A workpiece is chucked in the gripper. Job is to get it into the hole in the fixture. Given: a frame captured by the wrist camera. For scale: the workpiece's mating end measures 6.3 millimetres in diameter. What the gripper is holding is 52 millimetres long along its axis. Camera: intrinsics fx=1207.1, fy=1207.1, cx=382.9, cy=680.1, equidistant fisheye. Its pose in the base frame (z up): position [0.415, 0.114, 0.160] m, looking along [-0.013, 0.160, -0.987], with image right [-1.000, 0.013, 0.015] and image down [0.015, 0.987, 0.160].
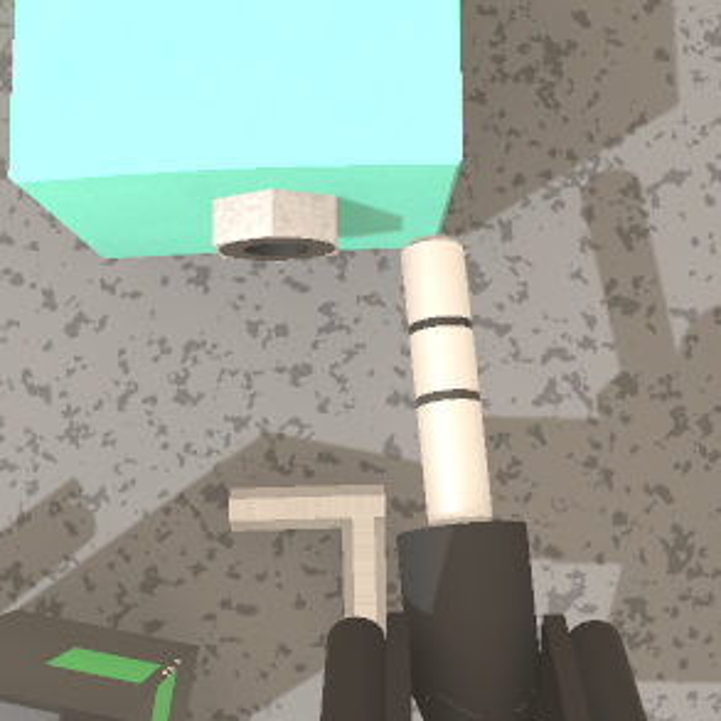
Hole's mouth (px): (277, 249)

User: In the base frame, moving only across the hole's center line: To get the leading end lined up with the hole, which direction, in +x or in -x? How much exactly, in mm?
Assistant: 16.0 mm +x

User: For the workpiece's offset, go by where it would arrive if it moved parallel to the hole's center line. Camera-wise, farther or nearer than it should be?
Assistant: Nearer

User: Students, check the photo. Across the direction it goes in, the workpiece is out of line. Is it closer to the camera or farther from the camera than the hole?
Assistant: Closer

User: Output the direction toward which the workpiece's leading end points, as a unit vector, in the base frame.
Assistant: [0.08, -0.98, -0.15]
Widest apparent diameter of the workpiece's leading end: 43 px
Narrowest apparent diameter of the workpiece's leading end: 15 px

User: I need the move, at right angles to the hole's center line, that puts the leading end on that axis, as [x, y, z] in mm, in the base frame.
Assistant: [16.0, 0.0, -5.1]
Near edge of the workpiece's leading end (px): (431, 234)
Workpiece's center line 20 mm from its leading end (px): (451, 431)
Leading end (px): (430, 242)

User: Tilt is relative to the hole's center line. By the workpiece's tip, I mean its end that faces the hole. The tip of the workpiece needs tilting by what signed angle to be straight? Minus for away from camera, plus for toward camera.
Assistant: +9°

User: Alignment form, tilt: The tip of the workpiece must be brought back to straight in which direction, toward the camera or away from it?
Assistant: The tip must be brought back 9° toward the camera.
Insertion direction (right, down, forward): [-0.01, -0.99, -0.16]

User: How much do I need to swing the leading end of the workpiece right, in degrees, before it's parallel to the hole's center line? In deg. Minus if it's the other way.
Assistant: 4
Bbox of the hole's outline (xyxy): [243, 242, 310, 255]

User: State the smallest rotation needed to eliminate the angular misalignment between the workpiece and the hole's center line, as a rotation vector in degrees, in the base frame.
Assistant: [-9, 0, -5]

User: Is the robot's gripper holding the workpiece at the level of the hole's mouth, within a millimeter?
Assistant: Yes
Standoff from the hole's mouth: 0.5 mm
